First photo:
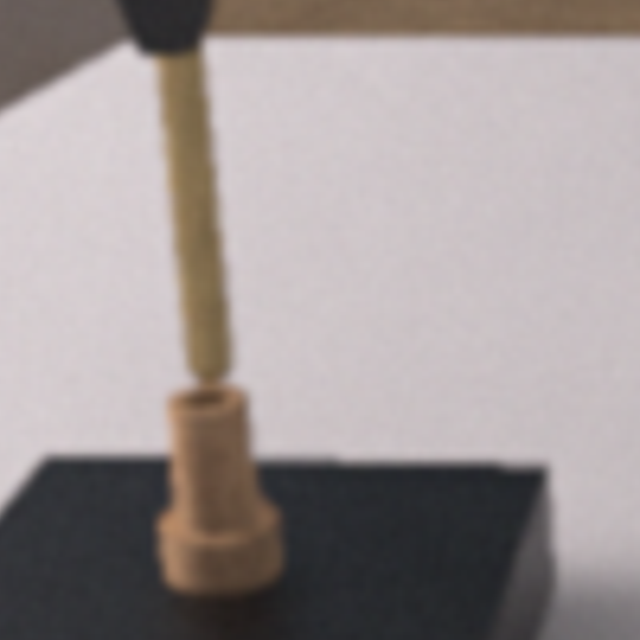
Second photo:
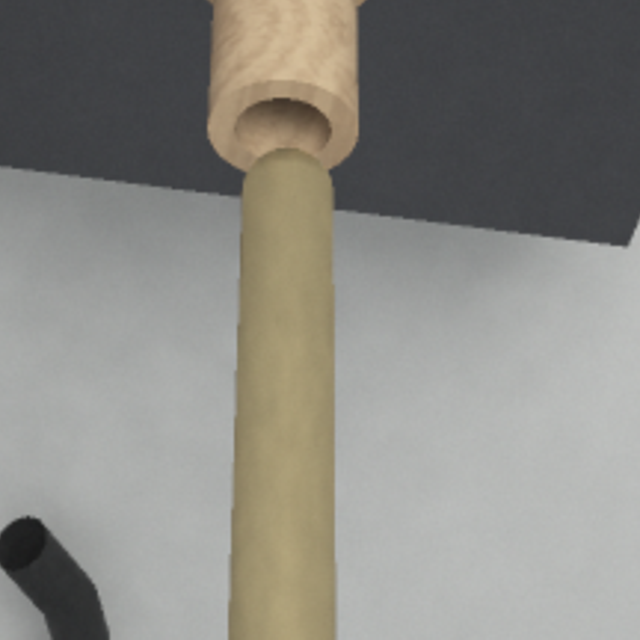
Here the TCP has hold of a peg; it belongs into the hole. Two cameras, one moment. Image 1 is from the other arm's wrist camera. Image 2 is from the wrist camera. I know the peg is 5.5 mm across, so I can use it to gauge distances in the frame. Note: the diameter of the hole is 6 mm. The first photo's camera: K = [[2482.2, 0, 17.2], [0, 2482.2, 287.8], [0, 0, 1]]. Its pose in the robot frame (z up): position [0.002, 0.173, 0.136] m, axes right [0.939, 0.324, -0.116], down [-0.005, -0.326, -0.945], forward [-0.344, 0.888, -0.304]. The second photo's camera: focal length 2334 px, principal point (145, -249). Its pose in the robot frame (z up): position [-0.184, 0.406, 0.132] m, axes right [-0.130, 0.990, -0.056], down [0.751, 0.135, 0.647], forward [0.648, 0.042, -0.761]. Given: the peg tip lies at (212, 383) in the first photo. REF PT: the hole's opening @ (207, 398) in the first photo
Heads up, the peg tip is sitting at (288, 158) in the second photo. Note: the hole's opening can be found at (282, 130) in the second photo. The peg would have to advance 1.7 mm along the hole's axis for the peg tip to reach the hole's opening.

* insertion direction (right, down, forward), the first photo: [0.12, 0.95, 0.30]
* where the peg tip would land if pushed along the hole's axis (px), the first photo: (213, 397)
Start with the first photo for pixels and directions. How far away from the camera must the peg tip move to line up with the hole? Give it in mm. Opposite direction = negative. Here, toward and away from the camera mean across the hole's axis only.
-0.3
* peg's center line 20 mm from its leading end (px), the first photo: (195, 212)
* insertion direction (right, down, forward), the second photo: [0.06, -0.65, 0.76]
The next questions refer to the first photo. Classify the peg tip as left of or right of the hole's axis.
right
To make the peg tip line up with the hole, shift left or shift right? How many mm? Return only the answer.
0.7 mm left
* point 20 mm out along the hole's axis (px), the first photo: (190, 228)
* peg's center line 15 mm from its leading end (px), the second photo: (285, 366)
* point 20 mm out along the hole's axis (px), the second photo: (279, 409)
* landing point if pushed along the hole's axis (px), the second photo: (288, 137)
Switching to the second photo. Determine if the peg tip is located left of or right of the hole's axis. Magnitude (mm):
0.3 mm right
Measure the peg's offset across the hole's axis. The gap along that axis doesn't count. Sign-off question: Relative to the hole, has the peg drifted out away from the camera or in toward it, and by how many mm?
Out away from the camera, 0.7 mm
